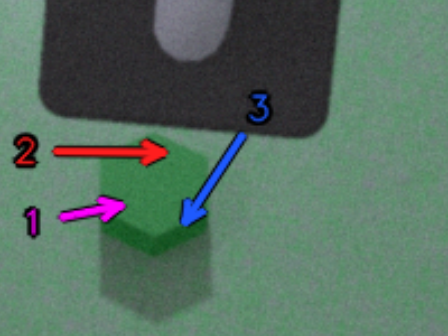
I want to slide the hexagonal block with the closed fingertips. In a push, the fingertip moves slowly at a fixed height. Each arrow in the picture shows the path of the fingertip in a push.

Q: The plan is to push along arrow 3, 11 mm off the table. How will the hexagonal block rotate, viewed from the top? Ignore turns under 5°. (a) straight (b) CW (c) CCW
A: b
